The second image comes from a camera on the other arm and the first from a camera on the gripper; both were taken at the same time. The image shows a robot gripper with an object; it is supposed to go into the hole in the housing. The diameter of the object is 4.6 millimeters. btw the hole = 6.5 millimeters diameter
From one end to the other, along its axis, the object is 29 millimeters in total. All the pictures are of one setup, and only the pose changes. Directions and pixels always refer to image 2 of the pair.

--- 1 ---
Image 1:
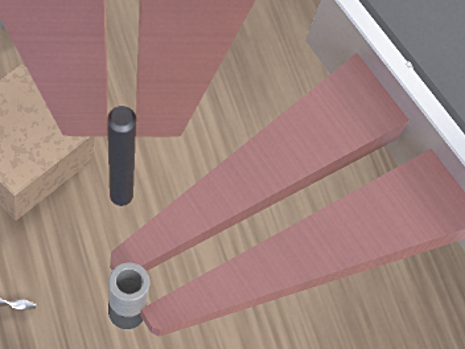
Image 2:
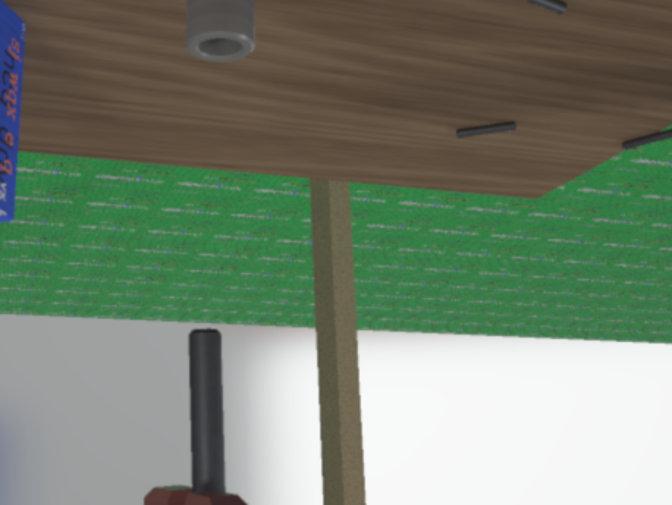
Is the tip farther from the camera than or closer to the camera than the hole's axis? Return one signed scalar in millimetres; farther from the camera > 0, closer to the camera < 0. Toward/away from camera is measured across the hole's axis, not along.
2

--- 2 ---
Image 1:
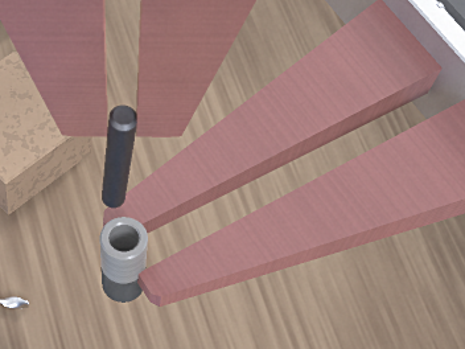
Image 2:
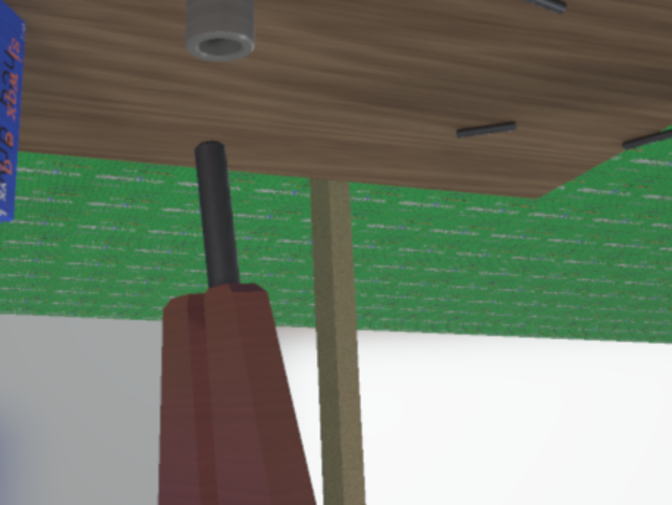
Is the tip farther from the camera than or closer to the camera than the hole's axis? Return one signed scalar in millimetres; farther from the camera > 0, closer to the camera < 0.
2

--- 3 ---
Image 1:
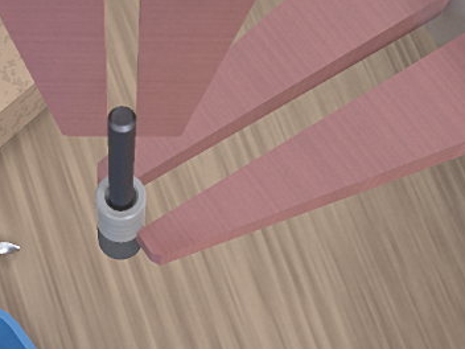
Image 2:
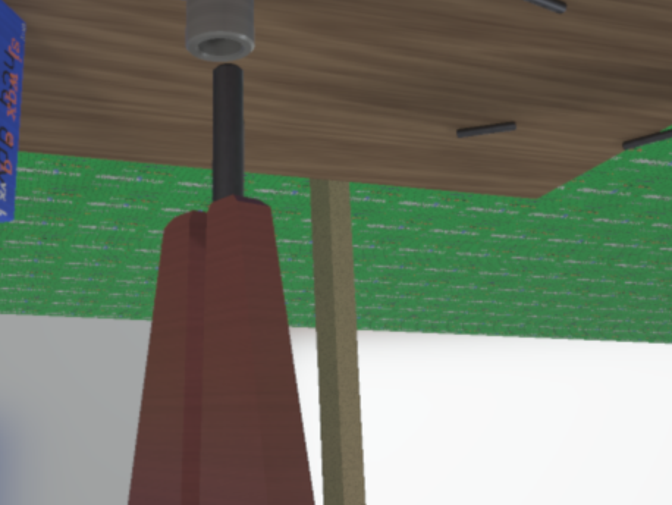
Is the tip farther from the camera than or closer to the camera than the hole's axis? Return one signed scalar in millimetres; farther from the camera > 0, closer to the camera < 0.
1

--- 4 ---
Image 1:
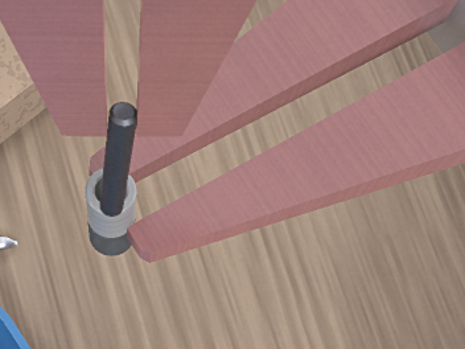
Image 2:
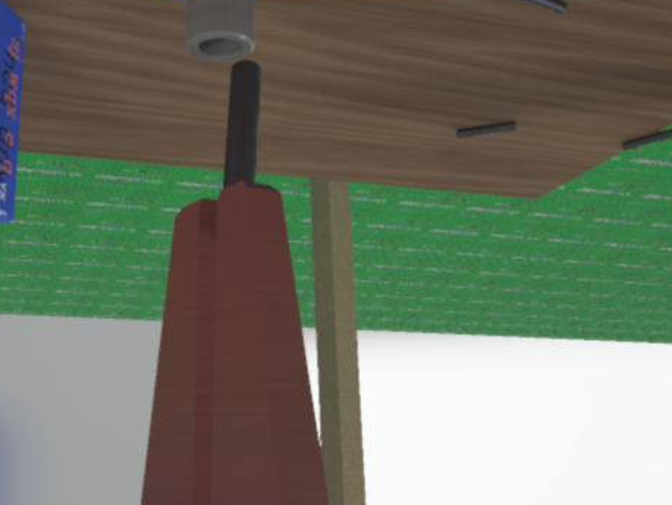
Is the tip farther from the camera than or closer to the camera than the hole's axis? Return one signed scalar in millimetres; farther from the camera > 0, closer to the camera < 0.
2

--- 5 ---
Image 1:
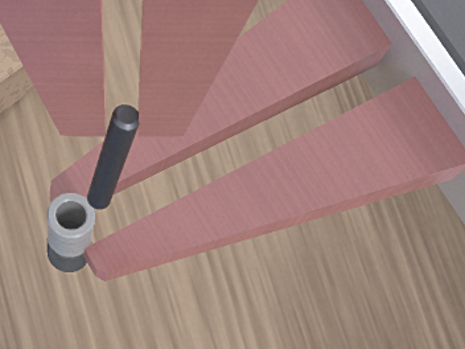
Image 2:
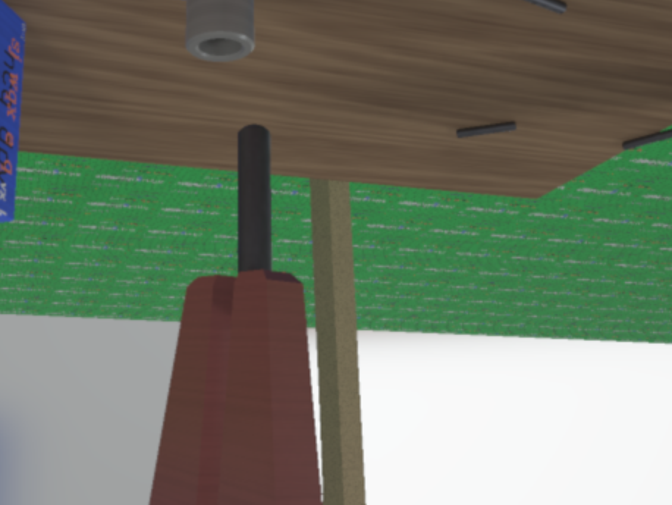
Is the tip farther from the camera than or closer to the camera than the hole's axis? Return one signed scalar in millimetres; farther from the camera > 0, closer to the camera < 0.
-3
